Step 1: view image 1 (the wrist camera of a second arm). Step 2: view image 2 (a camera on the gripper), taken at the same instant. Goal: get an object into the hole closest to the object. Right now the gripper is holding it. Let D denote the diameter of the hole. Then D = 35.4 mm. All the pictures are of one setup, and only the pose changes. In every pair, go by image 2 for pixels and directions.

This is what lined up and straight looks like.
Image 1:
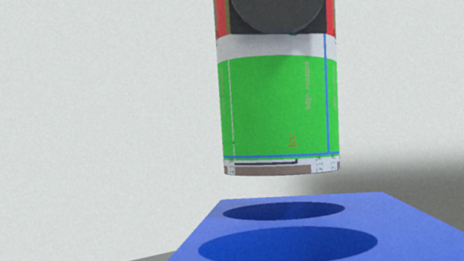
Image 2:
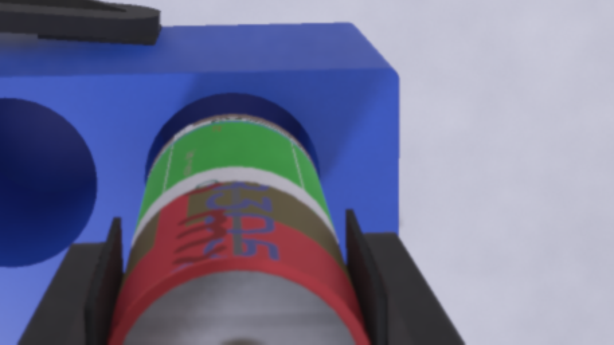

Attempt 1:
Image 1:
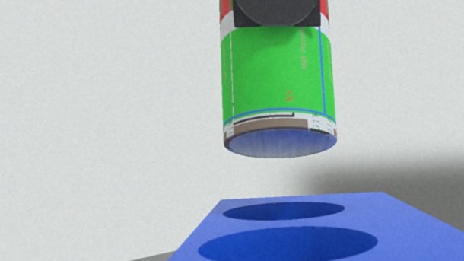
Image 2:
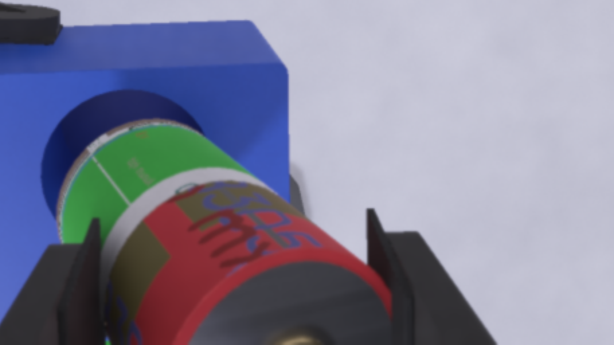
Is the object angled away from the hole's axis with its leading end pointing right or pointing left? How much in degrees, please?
16 deg left
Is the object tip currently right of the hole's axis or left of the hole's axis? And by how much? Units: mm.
3.7 mm right
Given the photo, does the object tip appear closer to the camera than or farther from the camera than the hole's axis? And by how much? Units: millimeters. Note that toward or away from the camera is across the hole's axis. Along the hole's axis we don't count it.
0.3 mm closer

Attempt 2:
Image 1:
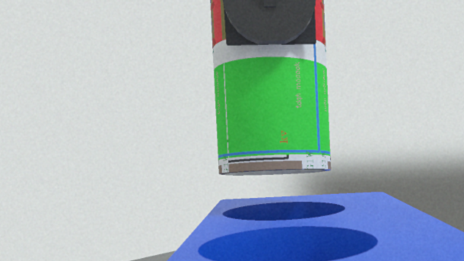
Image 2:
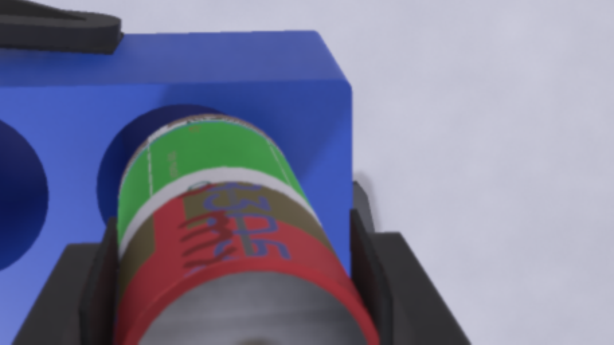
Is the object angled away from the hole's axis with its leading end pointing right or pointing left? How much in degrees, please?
6 deg left
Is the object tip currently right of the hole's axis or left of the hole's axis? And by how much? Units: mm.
4.5 mm right
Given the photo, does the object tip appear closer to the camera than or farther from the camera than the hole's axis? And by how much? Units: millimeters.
2.5 mm closer
